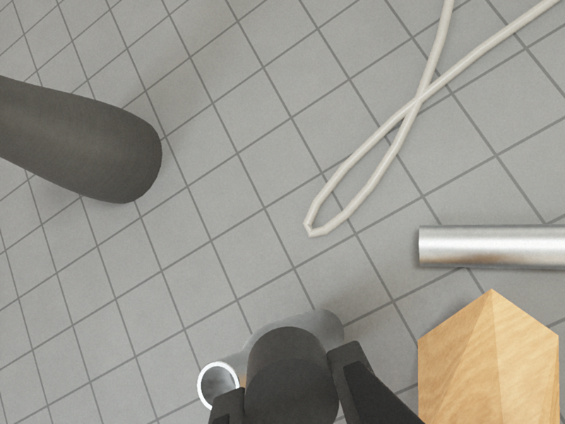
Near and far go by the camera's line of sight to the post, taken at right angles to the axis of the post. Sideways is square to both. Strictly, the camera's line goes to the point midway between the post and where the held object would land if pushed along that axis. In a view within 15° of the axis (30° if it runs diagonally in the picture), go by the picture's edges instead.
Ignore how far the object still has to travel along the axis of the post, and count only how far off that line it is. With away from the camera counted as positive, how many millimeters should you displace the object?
21.0 mm

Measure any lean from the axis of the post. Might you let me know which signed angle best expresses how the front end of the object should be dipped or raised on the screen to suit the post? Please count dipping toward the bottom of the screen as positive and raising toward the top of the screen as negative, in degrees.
+24.9°

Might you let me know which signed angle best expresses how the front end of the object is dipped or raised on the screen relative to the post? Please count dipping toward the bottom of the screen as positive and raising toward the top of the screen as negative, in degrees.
-24.9°

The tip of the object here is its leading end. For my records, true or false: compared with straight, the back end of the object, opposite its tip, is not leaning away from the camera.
True

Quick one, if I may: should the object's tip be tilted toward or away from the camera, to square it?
Toward
